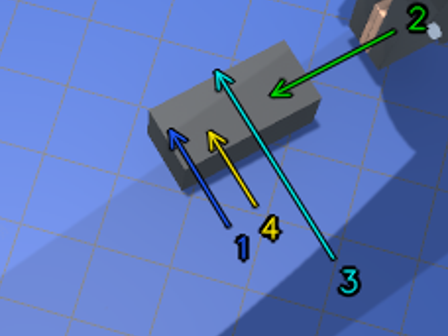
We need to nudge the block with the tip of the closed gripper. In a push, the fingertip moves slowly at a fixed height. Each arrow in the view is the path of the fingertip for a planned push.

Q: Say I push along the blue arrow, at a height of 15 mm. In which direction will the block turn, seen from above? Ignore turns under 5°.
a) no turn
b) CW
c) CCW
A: b
